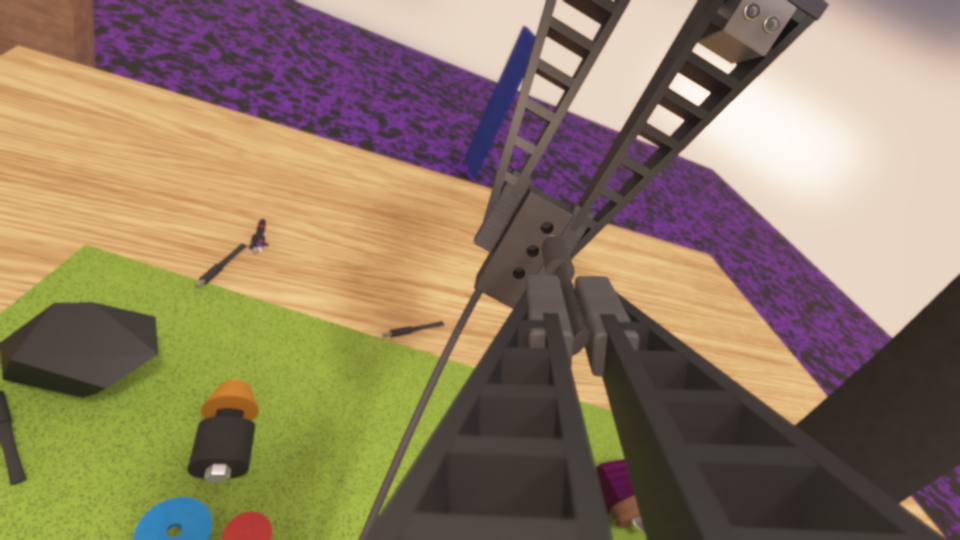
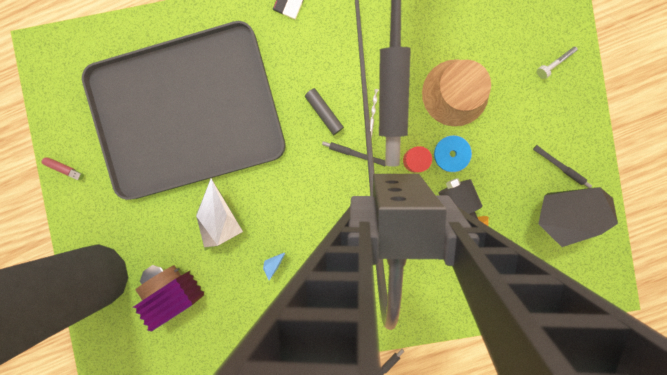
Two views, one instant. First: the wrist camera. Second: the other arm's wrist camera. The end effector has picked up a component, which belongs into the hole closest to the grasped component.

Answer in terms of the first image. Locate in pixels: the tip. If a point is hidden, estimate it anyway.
(551,240)

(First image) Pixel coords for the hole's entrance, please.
(547,227)

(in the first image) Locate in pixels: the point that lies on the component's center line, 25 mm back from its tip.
(557,263)

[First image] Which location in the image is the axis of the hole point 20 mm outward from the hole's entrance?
(550,243)

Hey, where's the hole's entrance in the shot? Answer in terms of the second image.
(398,198)

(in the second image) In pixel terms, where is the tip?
(392,165)

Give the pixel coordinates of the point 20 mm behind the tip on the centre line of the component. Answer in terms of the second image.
(394,96)

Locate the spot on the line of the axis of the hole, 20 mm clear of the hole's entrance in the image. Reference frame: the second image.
(400,133)

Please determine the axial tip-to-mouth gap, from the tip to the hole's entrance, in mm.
10.4

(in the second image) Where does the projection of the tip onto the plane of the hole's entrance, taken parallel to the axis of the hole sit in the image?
(391,197)

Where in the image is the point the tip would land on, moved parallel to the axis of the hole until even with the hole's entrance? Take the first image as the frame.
(549,232)

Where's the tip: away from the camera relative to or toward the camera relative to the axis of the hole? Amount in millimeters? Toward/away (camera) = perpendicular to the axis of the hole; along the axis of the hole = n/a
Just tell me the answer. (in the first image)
2.2 mm away

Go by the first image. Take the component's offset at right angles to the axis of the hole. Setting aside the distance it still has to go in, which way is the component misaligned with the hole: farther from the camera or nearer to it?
Farther
